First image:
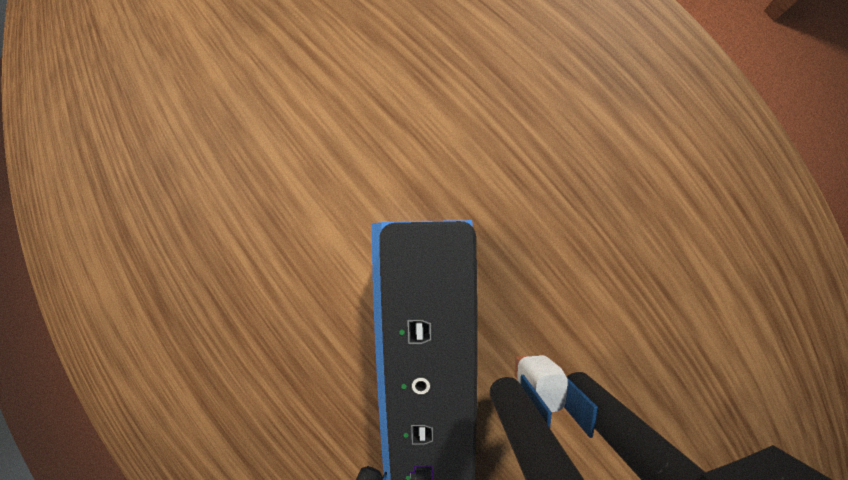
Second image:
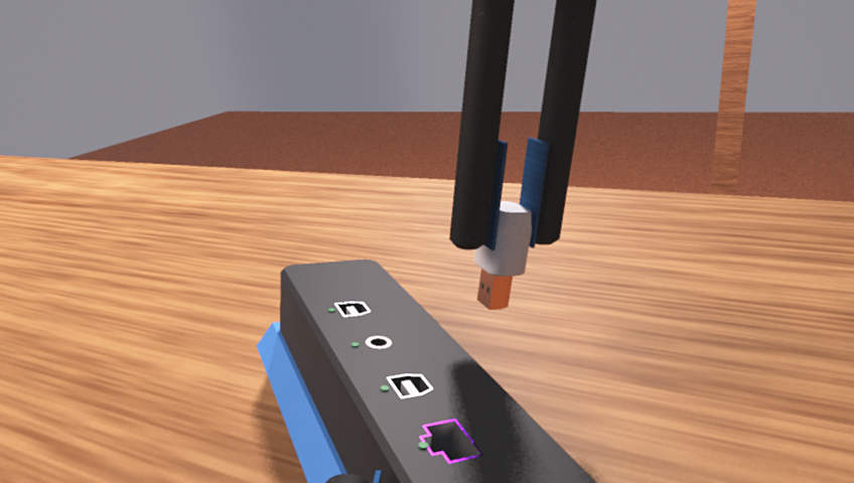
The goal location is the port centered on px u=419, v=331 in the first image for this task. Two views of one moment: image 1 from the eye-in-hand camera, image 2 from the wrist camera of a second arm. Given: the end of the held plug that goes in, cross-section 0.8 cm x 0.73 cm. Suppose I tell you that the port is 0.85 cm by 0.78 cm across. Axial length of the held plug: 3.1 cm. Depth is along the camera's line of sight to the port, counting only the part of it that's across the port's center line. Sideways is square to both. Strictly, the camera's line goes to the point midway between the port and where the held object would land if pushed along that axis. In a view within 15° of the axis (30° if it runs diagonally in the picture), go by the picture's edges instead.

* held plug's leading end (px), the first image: (523, 365)
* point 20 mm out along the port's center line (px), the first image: (418, 345)
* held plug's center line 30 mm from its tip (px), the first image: (549, 392)
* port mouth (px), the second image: (353, 308)
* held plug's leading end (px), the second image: (493, 304)
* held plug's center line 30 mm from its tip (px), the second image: (507, 210)
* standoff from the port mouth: 3.3 mm
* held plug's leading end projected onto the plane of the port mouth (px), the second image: (491, 314)
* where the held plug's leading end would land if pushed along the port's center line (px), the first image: (521, 362)
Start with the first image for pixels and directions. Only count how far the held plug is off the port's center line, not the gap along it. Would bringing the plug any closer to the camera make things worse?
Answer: No
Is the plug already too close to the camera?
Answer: No
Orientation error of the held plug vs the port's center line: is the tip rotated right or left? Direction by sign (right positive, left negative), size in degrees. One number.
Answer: -2
